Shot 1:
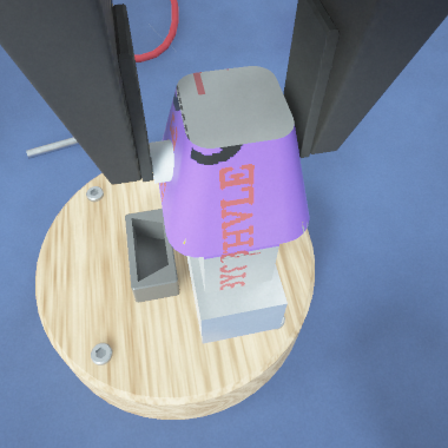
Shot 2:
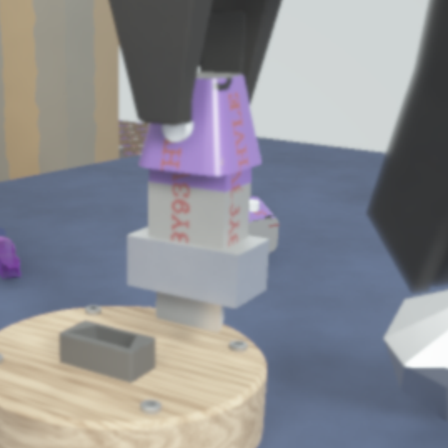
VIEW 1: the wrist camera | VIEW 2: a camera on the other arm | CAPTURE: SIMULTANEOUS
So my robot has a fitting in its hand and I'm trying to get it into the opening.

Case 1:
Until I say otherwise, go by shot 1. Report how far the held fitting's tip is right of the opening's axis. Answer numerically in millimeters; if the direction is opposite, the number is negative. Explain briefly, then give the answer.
Tip at (225, 286), opening at (150, 245)
Gap along the axis ≈ 2.2 mm
Pushed straight in, it lands at (225, 289)
Its miss has a component of 70.3 px right
Scale that way ≈ 3.24 px/mm
Offset = 70.3 / 3.24 = 21.7 mm
So: 21.7
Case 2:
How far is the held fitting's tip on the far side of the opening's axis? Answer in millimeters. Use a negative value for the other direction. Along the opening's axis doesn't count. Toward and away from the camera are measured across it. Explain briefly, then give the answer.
Shot 1: tip at (225, 286), opening at (150, 245)
Shot 2: tip at (194, 321), opening at (106, 335)
Let g be the gap along the axis, d the offset away from shot 1's camera, and s the offset to the right in shot 1
s ≈ 21.7 mm
In shot 1 it looks -16.9 mm out along the axis: 0.5 g + 0.86 d - 0.12 s = -16.9
In shot 2 it looks 4.1 mm out along the axis: 0.93 g + 0.24 d + 0.29 s = 4.1
Solving: g = 2.3 mm, d = -17.9 mm
So: -17.9
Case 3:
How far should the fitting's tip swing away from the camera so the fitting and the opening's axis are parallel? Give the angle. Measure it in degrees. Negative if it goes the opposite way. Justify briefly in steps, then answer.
If it were straight, the fitting would be seen about 24° from end-on
It's seen about 24° from end-on
Its rear end leans 24 - 24 = 0°
So: 0
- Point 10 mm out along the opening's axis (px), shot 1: (146, 229)
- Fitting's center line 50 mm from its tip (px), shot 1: (229, 186)
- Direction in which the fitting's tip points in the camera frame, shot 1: [-0.01, 0.62, 0.78]
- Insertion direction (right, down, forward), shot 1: [-0.01, 0.62, 0.78]
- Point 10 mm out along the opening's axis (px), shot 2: (106, 304)
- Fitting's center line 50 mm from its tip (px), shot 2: (200, 160)
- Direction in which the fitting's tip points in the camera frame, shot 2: [0.00, 0.93, 0.38]
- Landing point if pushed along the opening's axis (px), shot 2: (194, 327)
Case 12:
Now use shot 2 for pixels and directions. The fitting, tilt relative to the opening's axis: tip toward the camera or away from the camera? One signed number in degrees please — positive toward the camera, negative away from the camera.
0
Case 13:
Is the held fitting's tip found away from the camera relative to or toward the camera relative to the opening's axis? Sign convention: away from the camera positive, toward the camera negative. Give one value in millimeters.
7.2
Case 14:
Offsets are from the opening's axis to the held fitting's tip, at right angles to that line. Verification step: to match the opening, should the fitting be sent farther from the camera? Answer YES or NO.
NO
